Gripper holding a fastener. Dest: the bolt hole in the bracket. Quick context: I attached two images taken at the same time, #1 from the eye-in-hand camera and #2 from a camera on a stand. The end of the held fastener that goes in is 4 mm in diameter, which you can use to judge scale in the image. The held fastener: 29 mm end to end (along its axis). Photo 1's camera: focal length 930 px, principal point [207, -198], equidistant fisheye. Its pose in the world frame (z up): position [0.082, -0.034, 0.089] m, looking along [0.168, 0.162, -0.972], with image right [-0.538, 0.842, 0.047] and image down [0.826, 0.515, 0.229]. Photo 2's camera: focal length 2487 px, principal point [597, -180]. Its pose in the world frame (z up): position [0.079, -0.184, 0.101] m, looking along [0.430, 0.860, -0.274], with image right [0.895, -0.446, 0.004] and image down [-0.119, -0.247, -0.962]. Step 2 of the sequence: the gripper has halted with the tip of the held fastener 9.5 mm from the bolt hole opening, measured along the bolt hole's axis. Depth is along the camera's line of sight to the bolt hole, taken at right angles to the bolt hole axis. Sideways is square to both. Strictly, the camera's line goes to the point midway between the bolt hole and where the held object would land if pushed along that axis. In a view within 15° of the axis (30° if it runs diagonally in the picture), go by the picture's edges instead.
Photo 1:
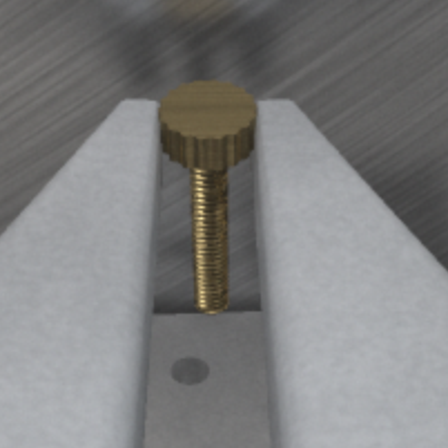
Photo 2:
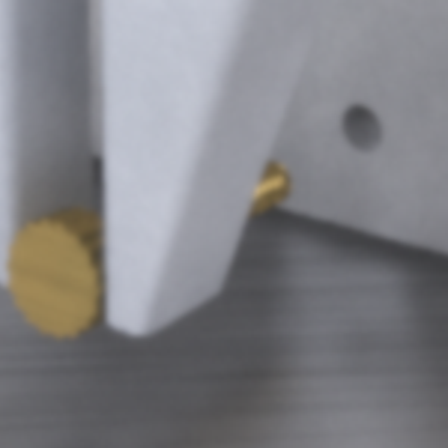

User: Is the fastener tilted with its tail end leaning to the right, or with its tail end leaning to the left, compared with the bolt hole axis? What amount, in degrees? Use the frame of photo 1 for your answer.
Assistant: Left, 0.9°
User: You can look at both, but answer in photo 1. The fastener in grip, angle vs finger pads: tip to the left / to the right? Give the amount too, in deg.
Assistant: Right, 0.9°
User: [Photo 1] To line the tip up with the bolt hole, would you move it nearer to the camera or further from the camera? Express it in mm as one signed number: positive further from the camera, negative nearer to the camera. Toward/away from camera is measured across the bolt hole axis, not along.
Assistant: -2.3
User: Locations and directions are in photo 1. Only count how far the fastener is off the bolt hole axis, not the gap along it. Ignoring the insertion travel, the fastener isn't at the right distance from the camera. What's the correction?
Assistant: Bring it closer to the camera.
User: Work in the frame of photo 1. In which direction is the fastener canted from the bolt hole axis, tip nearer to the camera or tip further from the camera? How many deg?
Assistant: Further, 5.6°
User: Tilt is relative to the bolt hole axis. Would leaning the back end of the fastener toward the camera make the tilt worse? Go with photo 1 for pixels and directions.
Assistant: Yes
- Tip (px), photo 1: [211, 303]
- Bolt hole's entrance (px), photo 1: [189, 370]
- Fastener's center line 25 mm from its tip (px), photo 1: [208, 140]
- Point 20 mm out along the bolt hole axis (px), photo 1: [187, 248]
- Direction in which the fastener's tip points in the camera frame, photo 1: [0.02, 0.95, 0.32]
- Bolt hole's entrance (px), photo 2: [362, 128]
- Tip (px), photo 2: [275, 181]
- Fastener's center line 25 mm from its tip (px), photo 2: [86, 264]
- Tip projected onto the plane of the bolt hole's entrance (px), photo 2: [339, 144]
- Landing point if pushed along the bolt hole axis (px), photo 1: [211, 357]
